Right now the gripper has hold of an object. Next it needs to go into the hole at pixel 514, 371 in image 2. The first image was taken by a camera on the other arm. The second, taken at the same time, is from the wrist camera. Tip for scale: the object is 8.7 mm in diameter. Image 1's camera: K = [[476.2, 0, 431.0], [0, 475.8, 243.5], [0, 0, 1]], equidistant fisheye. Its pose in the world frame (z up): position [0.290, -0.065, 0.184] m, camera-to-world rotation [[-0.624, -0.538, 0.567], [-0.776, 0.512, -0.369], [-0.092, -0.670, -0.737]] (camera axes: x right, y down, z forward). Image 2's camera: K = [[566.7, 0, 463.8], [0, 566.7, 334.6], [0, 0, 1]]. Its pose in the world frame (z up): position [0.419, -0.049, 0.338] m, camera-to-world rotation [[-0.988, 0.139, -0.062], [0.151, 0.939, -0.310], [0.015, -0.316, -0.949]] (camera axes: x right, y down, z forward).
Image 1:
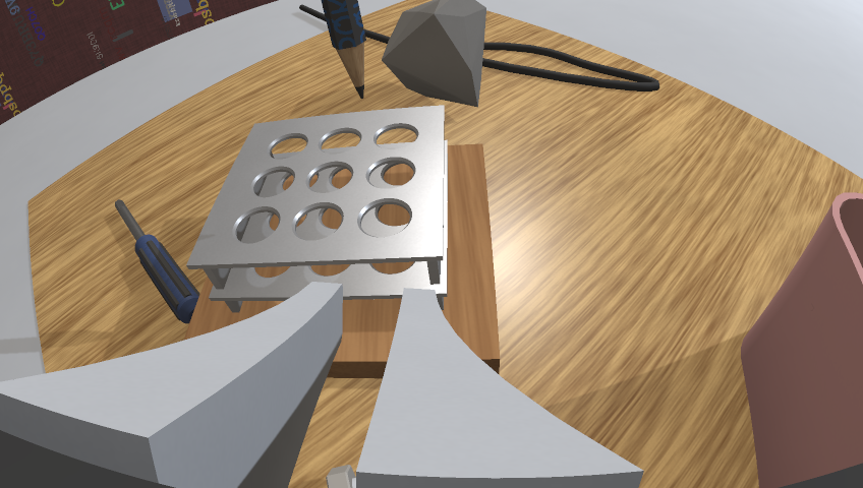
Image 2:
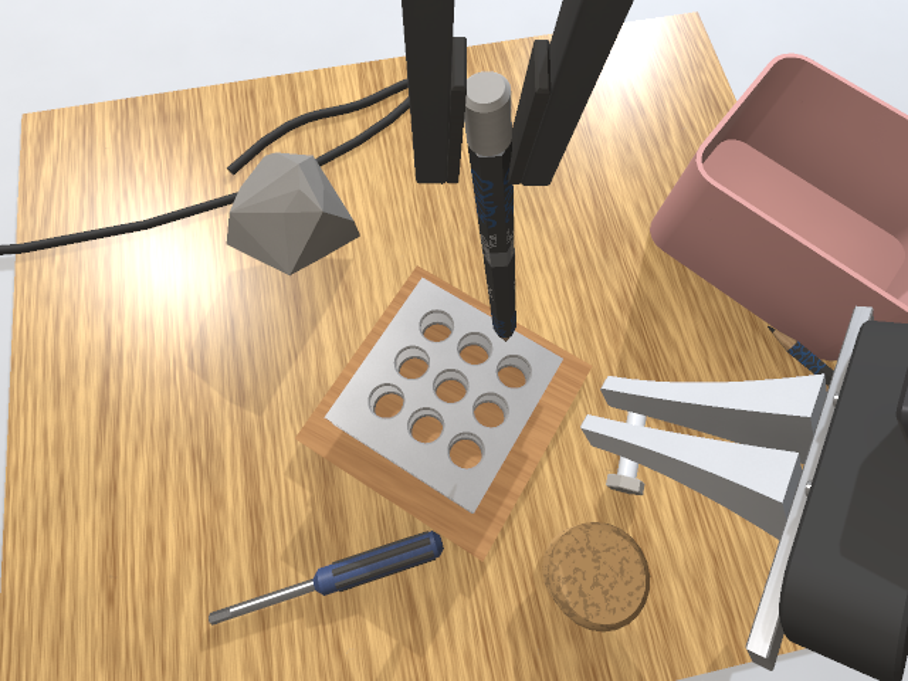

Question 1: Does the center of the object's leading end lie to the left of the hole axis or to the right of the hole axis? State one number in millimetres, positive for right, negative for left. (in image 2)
-7.5

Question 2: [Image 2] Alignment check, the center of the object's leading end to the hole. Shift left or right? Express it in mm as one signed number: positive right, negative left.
7.5

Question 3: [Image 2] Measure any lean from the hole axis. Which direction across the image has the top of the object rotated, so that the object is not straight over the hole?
Left

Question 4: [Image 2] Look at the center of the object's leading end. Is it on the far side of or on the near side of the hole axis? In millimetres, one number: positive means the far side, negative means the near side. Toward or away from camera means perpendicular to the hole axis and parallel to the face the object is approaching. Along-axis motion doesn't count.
0.8
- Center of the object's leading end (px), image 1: [362, 98]
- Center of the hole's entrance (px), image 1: [384, 216]
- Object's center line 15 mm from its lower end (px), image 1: [349, 45]
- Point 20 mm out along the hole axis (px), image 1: [372, 164]
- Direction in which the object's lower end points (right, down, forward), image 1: [0.14, 0.73, 0.66]
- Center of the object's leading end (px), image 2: [505, 340]
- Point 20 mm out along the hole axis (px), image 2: [518, 359]
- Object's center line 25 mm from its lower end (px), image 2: [504, 319]
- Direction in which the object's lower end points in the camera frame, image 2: [0.09, 0.32, 0.94]
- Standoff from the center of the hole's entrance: 36.5 mm
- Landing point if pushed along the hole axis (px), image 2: [499, 365]
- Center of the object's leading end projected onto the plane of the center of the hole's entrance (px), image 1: [384, 200]

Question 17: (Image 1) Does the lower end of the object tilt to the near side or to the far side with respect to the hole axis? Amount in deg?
6° to the near side
